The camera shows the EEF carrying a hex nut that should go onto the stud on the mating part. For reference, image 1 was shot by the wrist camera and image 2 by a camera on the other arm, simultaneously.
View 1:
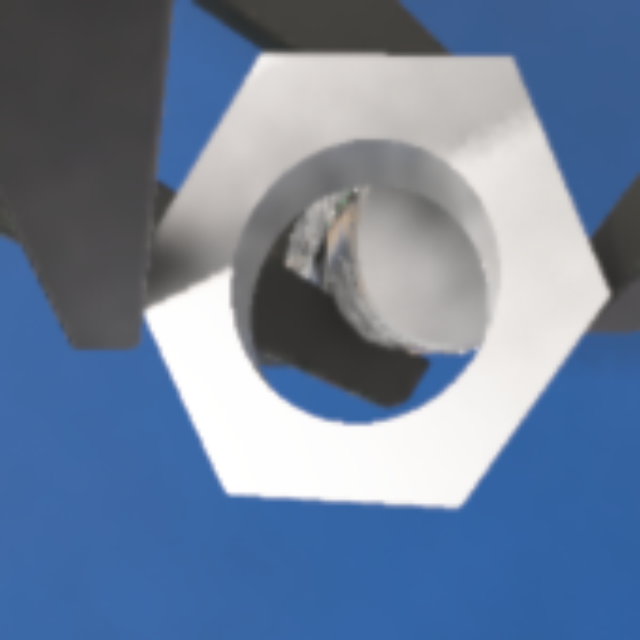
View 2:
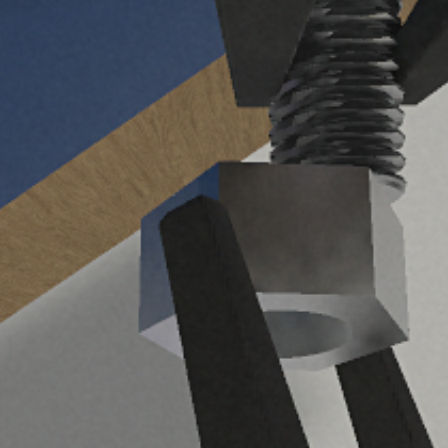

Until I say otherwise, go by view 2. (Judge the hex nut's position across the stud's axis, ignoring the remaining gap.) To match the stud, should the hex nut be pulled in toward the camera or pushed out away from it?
Pushed out
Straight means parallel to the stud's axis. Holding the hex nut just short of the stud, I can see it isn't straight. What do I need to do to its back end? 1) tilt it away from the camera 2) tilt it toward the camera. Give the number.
1
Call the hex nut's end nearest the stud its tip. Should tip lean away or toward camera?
toward
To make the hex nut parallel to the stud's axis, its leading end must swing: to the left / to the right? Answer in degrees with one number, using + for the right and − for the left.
0
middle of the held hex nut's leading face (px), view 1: (367, 313)
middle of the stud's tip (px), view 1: (458, 236)
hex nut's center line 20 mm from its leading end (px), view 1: (362, 285)
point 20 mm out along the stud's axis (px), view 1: (508, 219)
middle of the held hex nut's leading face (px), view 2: (273, 221)
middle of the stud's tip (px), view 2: (337, 199)
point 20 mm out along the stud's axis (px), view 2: (340, 314)
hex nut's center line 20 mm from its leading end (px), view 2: (275, 334)
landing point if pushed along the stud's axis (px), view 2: (272, 193)
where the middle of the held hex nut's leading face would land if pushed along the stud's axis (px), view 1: (359, 314)
